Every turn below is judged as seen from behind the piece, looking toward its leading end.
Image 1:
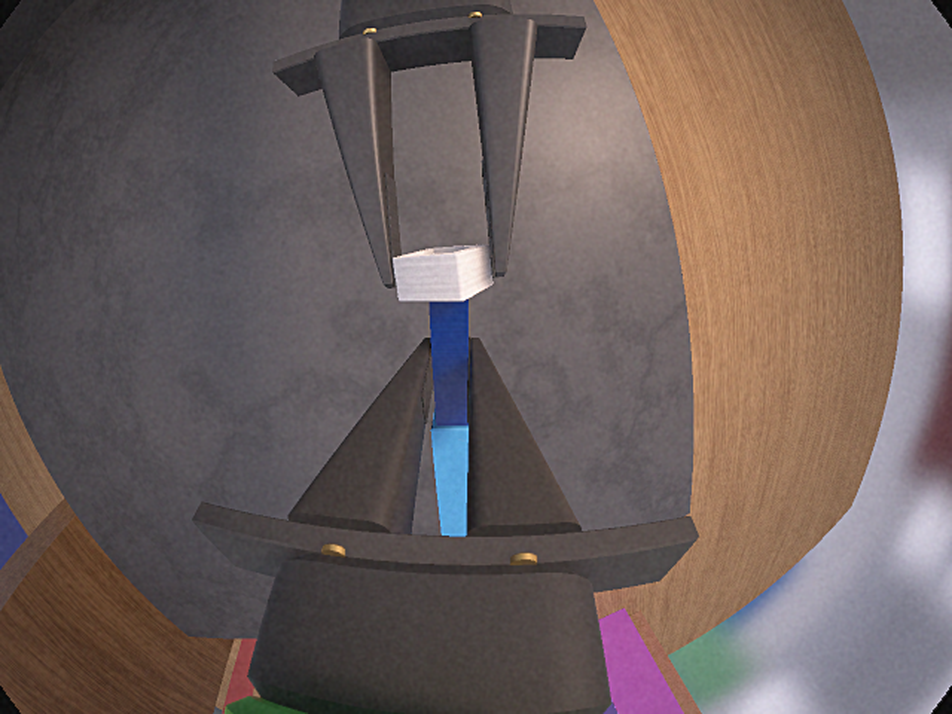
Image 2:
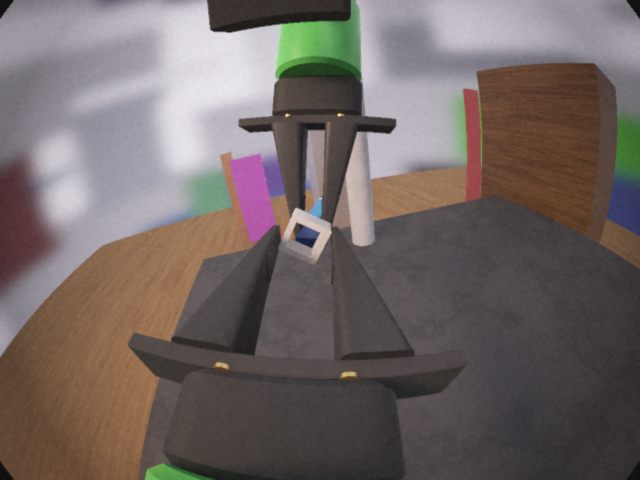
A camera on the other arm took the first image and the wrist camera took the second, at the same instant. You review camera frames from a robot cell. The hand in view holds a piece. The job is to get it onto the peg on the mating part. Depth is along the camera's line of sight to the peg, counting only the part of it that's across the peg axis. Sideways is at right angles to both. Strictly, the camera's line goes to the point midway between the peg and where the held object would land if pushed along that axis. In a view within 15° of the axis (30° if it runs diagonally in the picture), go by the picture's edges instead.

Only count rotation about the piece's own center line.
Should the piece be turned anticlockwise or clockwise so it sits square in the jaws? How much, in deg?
24° anticlockwise
